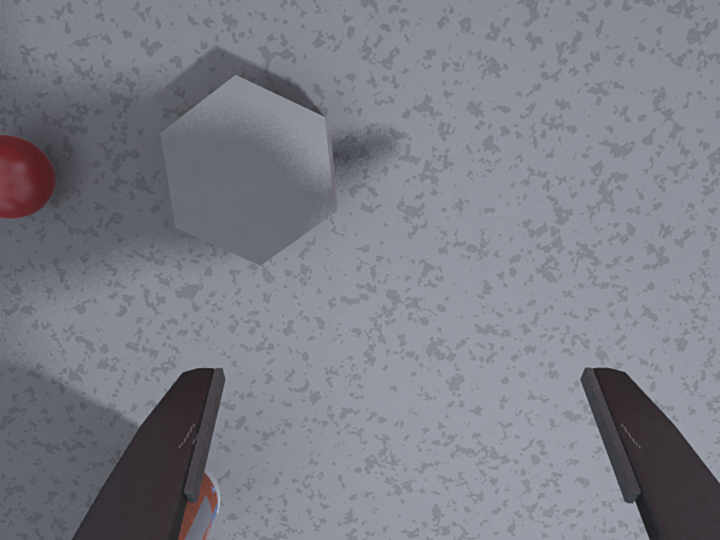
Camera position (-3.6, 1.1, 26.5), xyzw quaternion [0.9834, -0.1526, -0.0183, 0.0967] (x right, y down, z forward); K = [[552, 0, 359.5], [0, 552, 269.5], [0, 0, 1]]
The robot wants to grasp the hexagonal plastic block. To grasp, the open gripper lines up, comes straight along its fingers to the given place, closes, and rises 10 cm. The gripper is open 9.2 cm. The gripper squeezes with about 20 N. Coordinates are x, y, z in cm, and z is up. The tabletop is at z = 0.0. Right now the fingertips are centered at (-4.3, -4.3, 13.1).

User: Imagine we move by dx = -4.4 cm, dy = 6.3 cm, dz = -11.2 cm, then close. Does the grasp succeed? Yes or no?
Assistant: Yes

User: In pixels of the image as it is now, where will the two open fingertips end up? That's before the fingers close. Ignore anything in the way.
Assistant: (143, 175) and (351, 175)

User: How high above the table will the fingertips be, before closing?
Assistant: 1.8 cm
